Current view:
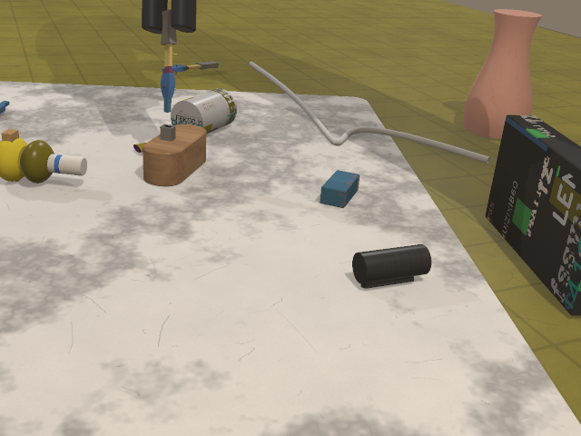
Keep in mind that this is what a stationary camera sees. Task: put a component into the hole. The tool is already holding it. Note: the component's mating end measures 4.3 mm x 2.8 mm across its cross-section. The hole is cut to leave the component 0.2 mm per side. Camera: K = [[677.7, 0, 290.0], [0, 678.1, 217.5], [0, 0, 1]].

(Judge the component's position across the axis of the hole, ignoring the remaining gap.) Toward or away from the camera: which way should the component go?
Away from the camera
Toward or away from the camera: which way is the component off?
Toward the camera
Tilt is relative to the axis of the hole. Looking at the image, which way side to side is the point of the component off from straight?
Left
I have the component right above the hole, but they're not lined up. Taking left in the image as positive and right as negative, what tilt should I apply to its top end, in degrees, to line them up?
2°
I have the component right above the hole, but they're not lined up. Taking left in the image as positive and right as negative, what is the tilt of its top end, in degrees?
-2°
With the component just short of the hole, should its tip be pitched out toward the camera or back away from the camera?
Back away from the camera
